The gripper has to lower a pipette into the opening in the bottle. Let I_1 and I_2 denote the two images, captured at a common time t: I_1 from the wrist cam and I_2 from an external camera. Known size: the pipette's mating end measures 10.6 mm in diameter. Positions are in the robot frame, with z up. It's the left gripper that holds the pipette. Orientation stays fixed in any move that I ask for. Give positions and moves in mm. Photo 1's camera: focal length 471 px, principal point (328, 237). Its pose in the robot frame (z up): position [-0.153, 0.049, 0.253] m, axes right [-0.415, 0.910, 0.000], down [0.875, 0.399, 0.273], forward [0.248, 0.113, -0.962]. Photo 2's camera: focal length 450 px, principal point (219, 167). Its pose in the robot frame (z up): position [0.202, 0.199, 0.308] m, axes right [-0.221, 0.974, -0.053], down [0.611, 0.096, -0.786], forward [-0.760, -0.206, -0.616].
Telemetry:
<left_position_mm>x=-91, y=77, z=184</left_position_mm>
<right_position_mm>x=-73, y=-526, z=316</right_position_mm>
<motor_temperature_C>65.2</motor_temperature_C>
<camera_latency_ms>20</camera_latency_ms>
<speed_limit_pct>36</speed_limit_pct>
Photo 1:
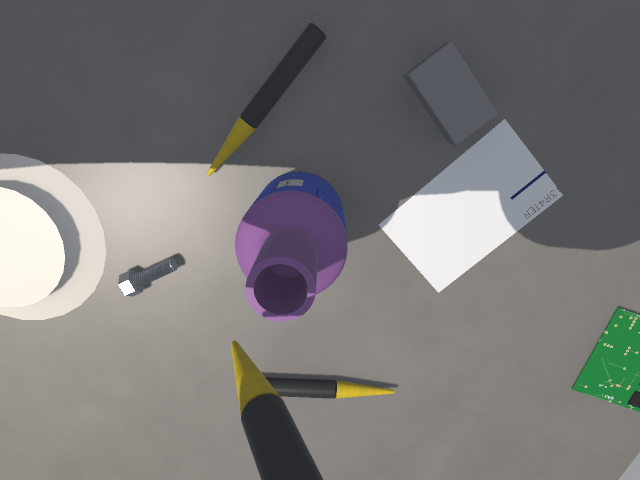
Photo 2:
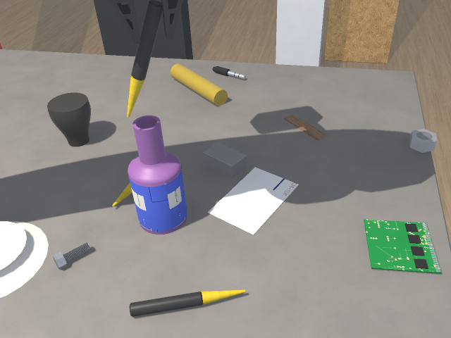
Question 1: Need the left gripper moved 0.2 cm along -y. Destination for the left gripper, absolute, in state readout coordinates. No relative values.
x=-91, y=75, z=184
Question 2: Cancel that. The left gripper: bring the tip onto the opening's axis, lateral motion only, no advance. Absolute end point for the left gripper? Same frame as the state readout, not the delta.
x=-107, y=84, z=184
